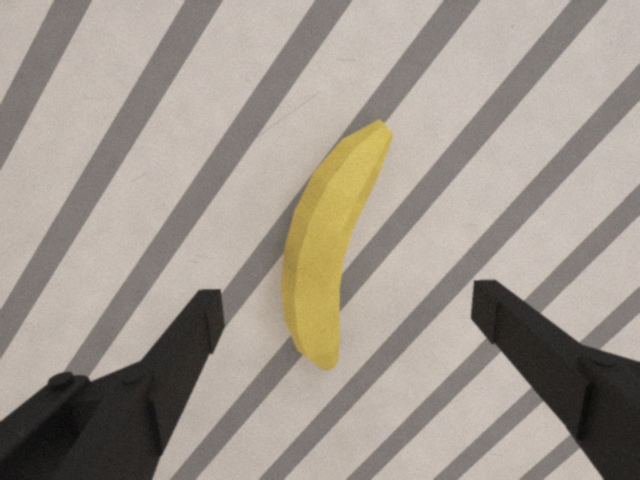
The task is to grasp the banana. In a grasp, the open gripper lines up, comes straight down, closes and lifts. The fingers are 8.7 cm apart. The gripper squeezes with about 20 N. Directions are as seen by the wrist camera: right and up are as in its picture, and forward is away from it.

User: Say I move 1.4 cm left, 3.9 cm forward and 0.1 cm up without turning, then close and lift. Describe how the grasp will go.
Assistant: It's held firmly, and lifts cleanly.

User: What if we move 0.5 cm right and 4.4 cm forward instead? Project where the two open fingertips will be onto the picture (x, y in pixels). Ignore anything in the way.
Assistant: (258, 291) and (445, 284)

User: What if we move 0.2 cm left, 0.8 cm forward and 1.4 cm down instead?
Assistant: (224, 342) and (459, 333)
